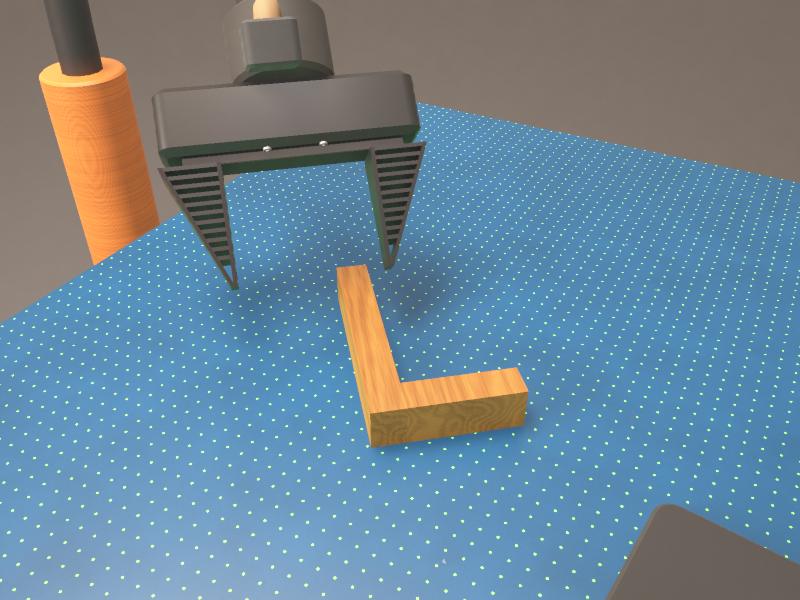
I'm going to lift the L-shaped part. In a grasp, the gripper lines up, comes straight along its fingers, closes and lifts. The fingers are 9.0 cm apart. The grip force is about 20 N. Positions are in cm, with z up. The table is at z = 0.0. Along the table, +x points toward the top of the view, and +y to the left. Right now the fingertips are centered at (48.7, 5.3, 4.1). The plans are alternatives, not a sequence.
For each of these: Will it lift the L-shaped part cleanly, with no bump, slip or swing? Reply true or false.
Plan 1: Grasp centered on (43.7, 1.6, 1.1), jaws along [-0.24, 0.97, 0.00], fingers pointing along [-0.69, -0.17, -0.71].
true
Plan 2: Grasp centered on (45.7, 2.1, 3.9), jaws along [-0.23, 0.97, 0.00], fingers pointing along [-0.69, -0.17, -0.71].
false
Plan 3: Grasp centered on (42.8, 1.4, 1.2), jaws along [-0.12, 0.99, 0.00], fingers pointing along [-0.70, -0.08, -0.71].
true
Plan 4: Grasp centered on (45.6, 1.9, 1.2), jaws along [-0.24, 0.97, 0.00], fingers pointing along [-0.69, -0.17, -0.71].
true
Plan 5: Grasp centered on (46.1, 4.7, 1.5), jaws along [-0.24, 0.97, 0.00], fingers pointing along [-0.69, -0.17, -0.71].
true
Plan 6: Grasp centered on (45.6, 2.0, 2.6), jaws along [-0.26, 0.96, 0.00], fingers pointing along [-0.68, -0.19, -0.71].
true
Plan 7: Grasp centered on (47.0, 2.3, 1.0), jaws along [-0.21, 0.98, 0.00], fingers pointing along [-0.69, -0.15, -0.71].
true
